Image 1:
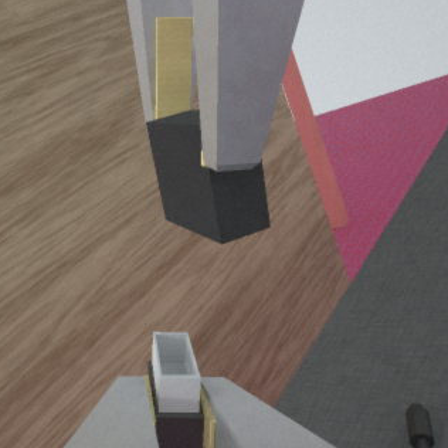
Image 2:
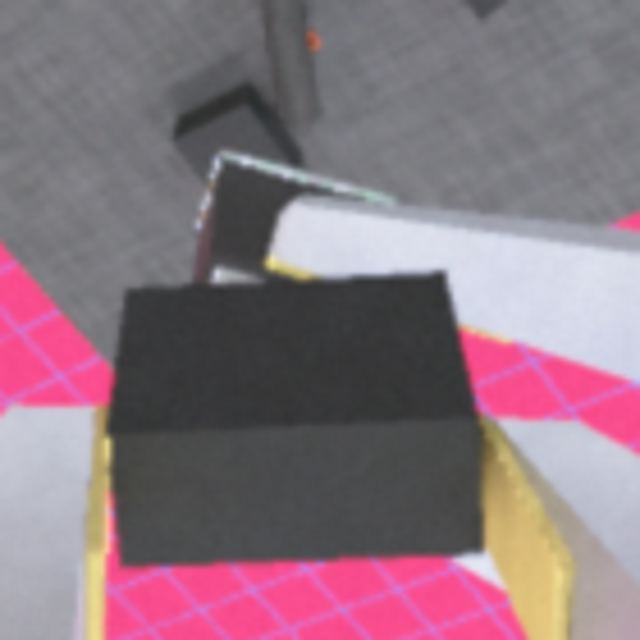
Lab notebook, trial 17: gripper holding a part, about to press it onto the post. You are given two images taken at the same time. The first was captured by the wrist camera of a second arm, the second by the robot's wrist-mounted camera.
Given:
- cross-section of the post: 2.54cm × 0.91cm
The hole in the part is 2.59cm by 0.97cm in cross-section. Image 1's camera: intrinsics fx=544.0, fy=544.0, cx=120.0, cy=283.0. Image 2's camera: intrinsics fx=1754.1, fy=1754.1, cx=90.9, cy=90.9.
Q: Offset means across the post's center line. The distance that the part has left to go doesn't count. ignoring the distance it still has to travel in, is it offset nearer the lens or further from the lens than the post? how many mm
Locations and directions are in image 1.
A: further from the lens, 8 mm
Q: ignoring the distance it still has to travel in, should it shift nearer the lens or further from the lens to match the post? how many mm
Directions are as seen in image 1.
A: nearer the lens, 8 mm
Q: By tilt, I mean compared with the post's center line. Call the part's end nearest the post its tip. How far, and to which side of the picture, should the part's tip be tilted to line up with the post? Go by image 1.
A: 13° to the left
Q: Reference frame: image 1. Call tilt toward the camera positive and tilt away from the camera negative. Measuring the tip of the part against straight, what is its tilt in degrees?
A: -6°
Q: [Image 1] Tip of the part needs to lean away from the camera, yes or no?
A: No
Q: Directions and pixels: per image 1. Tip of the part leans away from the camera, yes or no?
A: Yes
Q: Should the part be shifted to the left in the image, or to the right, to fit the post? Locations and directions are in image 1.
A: It should be shifted to the left.
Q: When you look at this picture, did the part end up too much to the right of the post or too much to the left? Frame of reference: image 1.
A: right
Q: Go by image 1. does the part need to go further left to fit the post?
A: yes
